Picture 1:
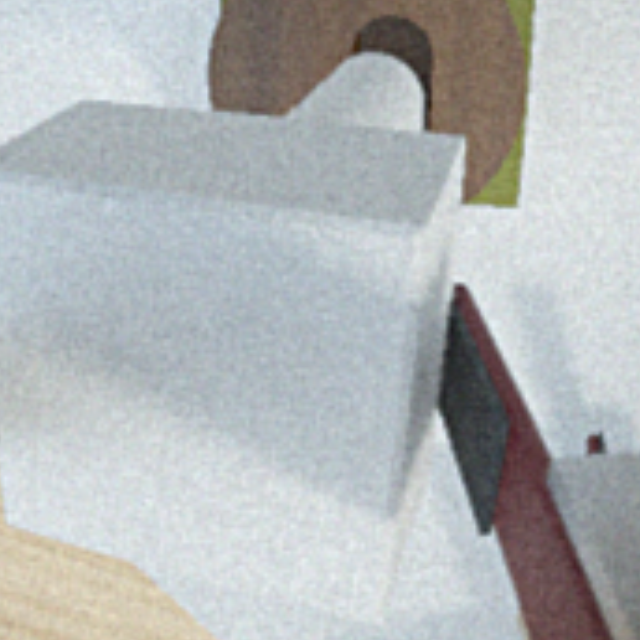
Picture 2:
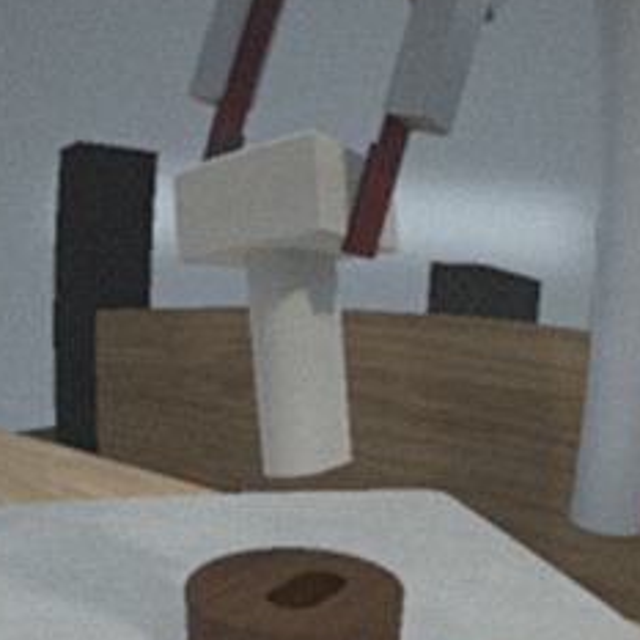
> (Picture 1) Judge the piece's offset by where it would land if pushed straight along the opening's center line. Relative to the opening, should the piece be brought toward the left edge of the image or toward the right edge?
It should be brought toward the right edge.
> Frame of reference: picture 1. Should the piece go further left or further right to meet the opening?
right
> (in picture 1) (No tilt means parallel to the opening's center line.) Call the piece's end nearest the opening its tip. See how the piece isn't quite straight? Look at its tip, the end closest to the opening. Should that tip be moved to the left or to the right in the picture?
Left
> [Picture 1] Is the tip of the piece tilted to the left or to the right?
The tip is tilted to the right.
